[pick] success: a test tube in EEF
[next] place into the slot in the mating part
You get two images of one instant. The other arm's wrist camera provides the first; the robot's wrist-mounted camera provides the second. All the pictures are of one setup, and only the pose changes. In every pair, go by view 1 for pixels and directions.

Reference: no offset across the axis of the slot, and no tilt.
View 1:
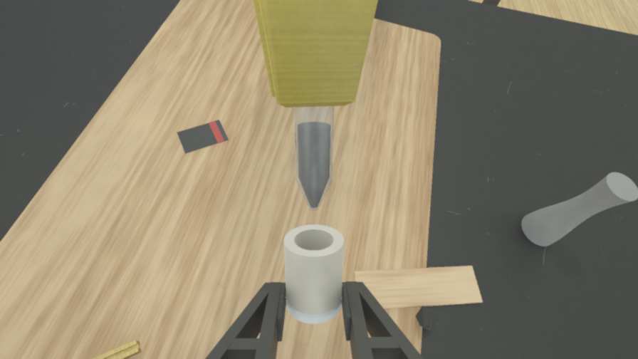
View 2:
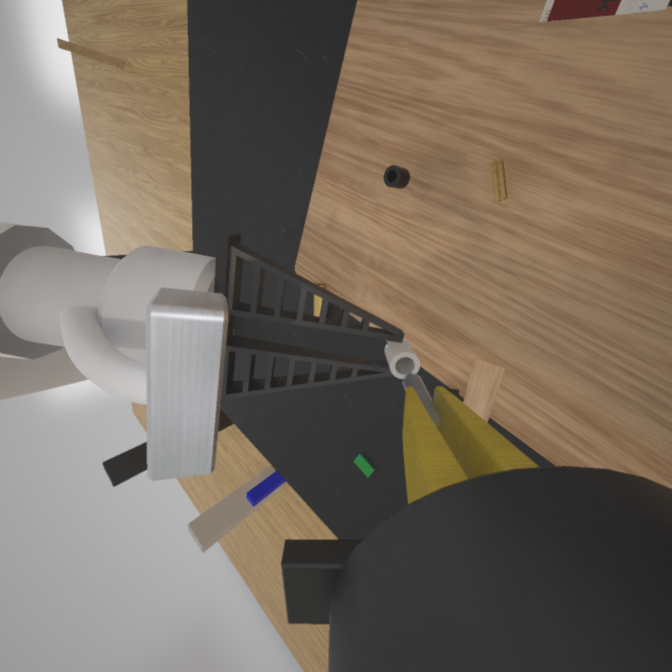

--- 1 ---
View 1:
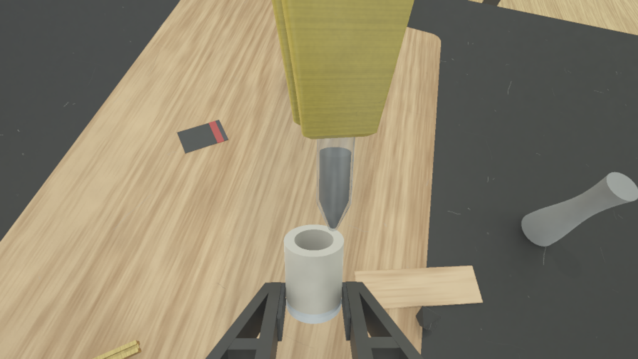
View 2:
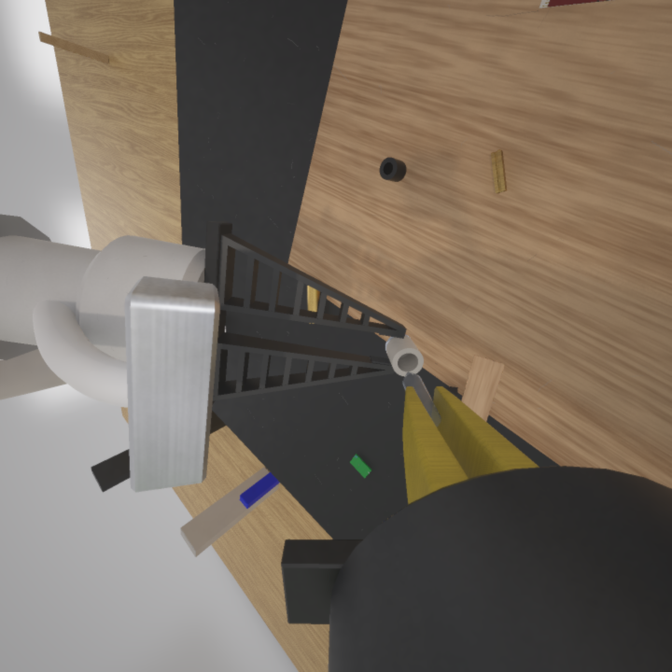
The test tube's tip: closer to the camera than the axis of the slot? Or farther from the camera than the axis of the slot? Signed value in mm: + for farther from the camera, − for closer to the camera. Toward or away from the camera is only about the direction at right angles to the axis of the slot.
1

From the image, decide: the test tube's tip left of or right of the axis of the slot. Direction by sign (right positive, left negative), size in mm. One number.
5

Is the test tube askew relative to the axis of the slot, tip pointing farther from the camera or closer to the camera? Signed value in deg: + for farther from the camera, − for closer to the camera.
2

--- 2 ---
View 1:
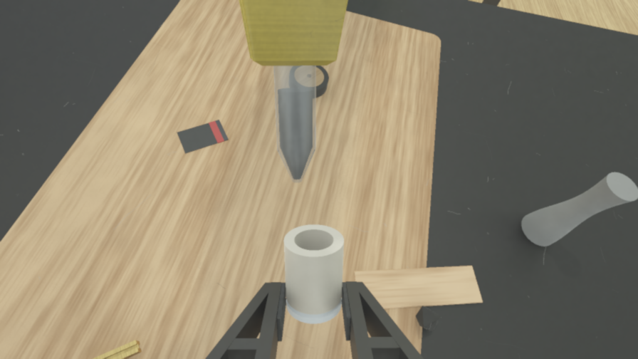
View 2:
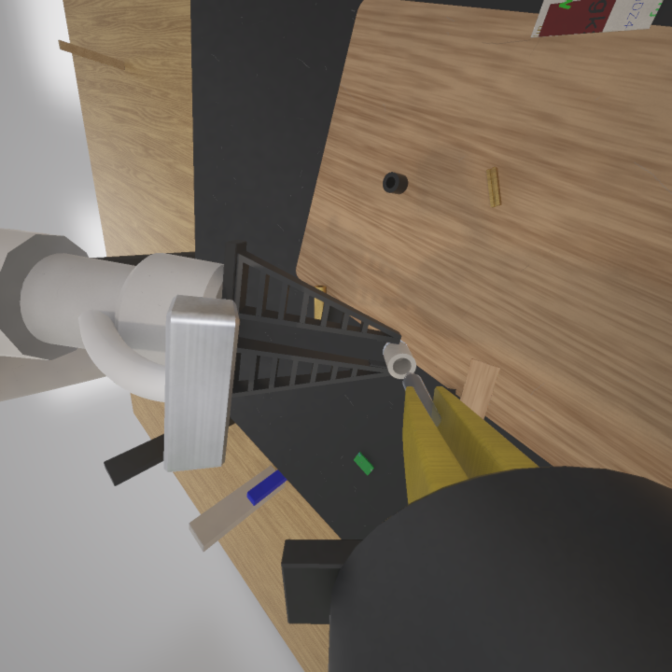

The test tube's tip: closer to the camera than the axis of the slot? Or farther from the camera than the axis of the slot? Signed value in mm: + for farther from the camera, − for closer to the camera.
-1

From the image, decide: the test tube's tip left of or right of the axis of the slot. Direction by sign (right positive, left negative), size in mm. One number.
-4

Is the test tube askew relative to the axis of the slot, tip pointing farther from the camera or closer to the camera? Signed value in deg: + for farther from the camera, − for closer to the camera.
0

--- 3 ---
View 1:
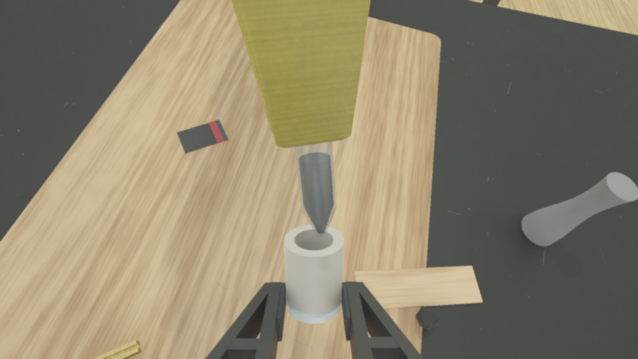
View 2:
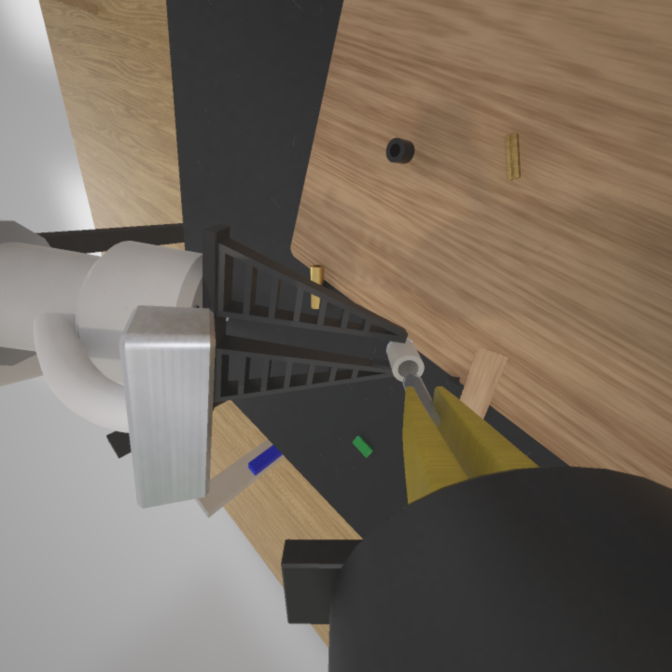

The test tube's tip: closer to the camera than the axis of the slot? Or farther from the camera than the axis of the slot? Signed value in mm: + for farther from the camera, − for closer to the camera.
1

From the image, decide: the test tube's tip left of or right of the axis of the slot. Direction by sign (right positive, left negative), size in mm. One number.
2

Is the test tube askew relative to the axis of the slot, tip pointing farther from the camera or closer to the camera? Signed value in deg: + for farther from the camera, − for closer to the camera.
2

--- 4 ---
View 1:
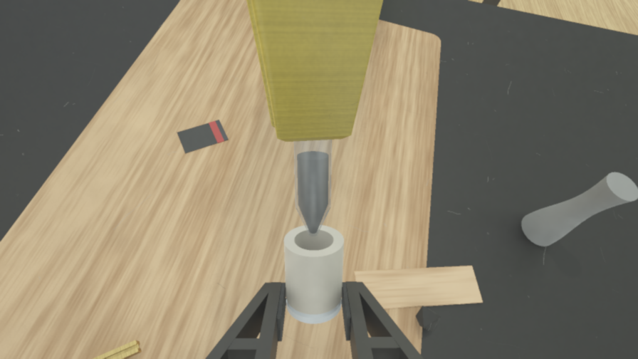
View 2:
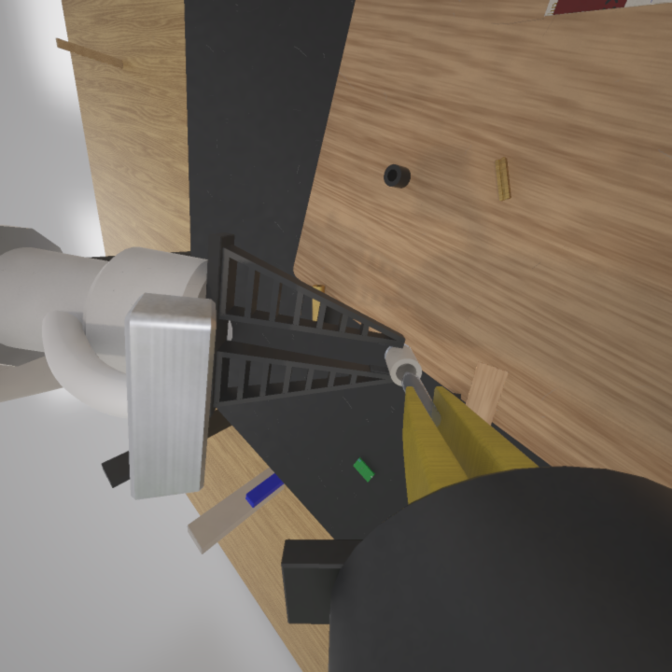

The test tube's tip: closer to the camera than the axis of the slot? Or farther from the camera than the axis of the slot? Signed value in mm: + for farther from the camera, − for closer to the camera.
0

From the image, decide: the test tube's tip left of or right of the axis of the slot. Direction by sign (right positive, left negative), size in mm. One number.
0

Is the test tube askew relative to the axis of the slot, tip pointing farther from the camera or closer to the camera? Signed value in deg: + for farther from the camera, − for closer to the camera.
-2

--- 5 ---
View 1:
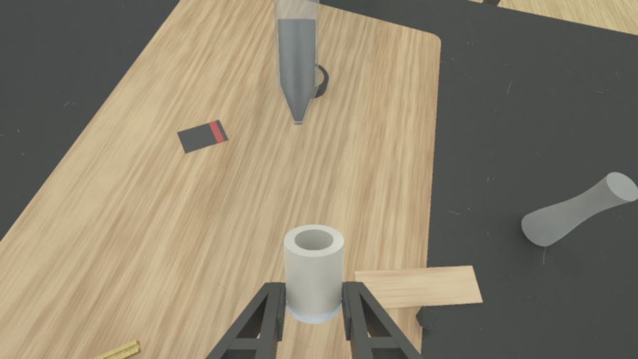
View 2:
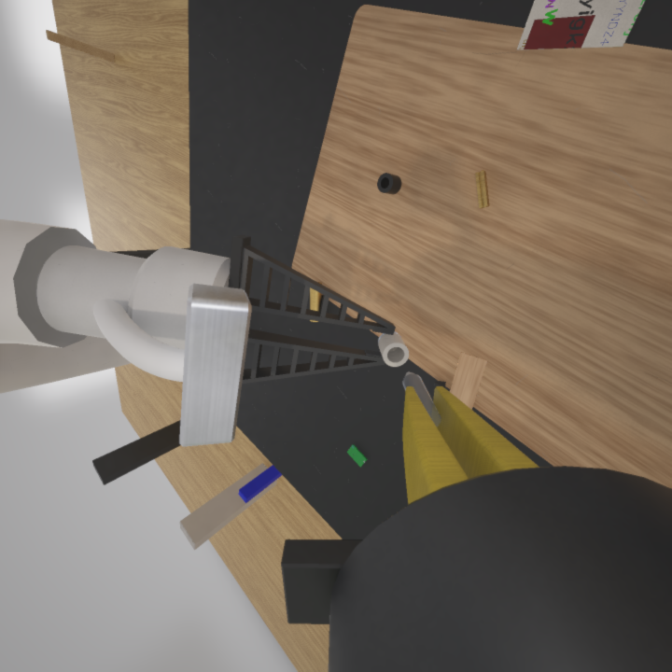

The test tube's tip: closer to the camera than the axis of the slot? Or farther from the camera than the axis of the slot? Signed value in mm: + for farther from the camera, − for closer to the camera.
-1

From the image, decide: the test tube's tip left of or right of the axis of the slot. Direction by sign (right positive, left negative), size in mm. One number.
-4

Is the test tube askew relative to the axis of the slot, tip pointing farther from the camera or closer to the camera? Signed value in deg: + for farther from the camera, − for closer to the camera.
1
